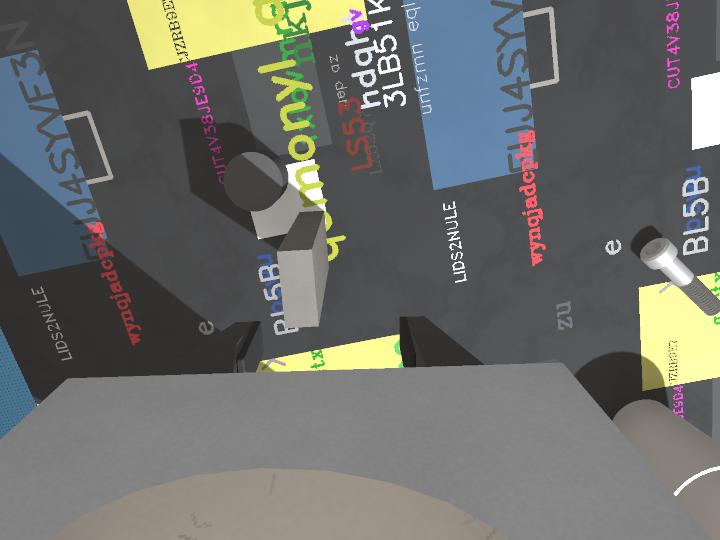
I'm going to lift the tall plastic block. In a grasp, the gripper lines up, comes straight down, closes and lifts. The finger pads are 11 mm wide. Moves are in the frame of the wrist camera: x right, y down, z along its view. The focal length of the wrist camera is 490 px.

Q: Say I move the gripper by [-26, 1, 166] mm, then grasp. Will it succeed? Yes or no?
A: Yes
